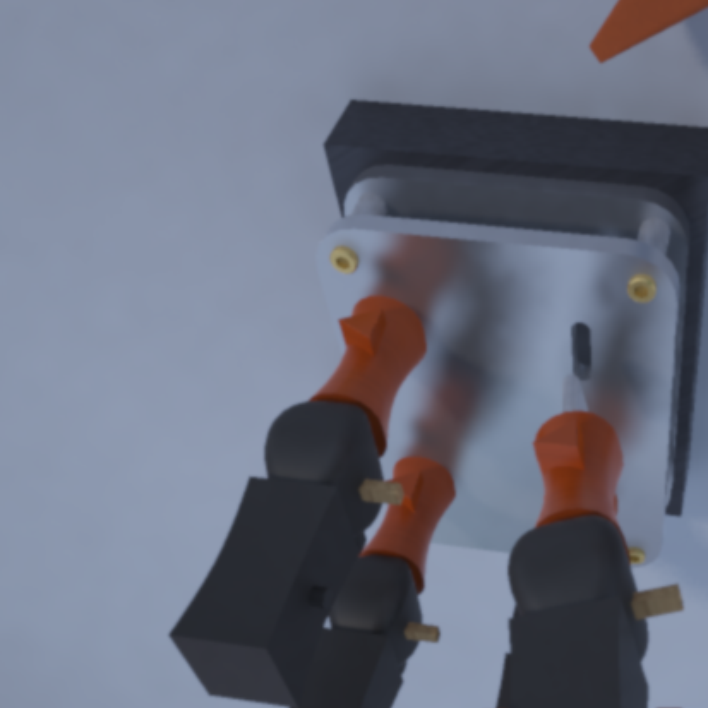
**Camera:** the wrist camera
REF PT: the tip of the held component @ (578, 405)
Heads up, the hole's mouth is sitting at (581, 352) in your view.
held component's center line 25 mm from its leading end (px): (579, 497)
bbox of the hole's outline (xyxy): [571, 322, 591, 380]
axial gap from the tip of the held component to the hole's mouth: 12.8 mm
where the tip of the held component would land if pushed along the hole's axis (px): (592, 352)
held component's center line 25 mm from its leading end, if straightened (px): (547, 524)
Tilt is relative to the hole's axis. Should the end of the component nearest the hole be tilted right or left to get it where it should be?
right
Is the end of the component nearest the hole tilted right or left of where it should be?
left
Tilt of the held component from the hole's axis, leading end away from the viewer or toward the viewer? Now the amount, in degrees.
away, 15°
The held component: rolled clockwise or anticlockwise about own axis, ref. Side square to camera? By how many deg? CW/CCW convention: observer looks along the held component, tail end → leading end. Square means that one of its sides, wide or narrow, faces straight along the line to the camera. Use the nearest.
anticlockwise, 14°
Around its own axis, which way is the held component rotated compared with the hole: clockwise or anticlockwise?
anticlockwise
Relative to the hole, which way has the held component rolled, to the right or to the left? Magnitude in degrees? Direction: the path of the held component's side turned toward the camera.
left, 14°
